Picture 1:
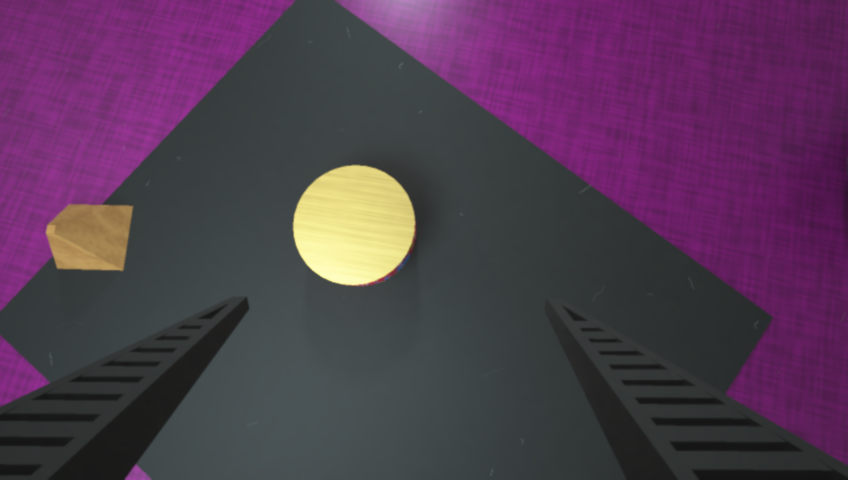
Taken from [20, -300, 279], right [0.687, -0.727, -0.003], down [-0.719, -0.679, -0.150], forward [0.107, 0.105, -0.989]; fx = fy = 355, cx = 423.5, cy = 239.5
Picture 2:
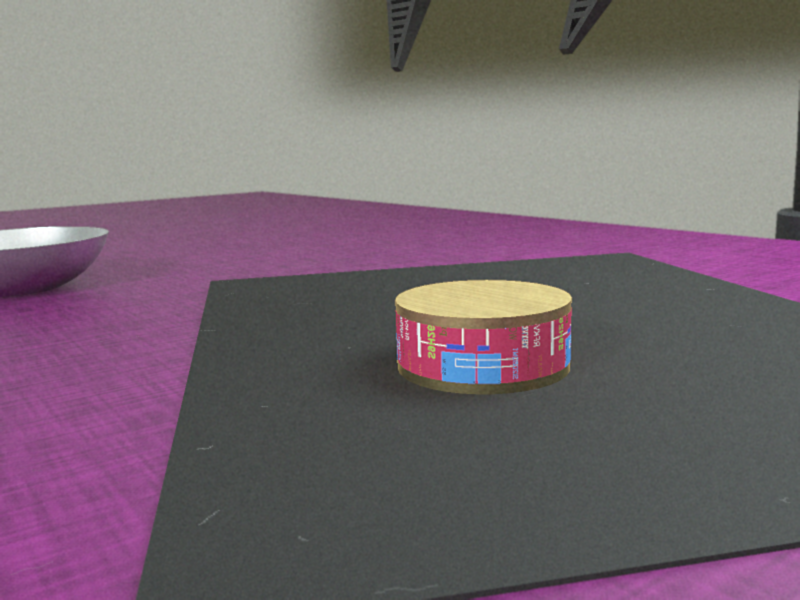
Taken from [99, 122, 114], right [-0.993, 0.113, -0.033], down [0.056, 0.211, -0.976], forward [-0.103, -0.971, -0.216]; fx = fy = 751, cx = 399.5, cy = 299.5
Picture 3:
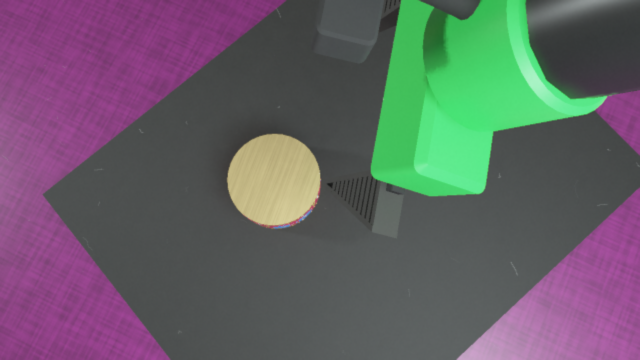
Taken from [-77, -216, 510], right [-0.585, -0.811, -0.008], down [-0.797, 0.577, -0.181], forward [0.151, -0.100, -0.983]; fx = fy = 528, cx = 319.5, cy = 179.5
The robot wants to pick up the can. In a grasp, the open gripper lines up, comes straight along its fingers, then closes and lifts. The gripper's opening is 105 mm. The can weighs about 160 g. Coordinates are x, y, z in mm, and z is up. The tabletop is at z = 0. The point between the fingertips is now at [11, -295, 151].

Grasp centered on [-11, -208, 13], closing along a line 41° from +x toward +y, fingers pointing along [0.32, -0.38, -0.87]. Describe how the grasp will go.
A finger catches its edge, and pushes it aside.
